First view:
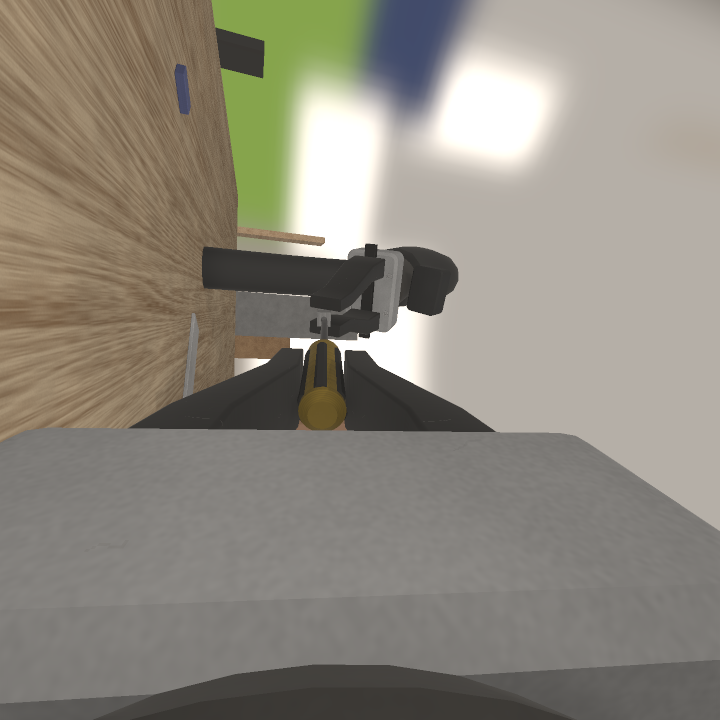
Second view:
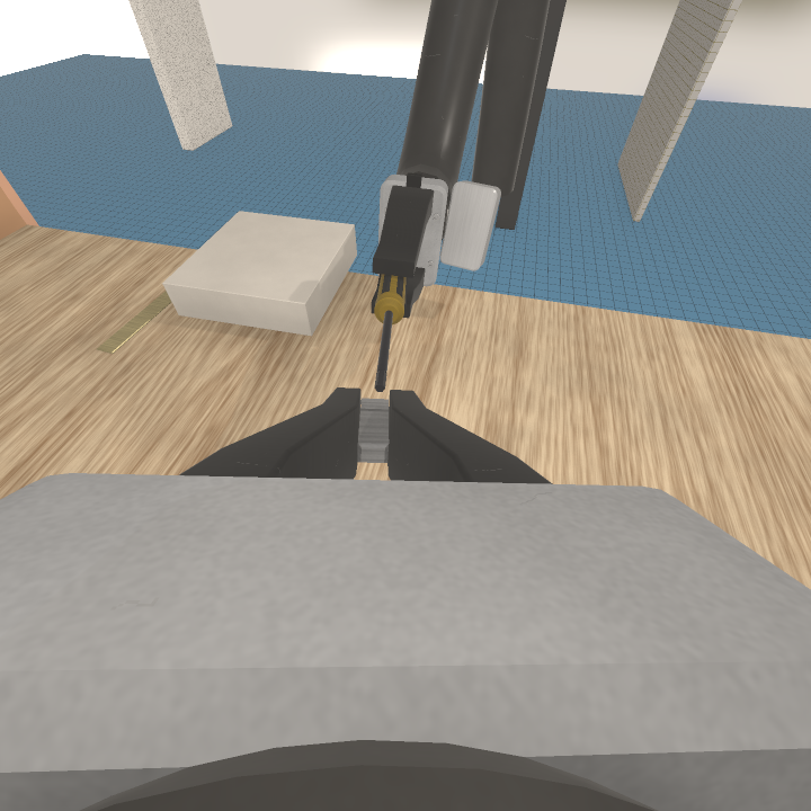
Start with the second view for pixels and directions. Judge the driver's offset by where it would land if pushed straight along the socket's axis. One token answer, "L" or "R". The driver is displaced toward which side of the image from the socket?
R
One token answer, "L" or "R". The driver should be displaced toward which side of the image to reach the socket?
L
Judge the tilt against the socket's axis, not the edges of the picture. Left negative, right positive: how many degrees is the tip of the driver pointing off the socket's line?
-3.4°
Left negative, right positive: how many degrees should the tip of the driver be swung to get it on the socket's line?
3.4°
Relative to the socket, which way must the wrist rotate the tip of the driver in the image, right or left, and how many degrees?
Right, 3.4 degrees
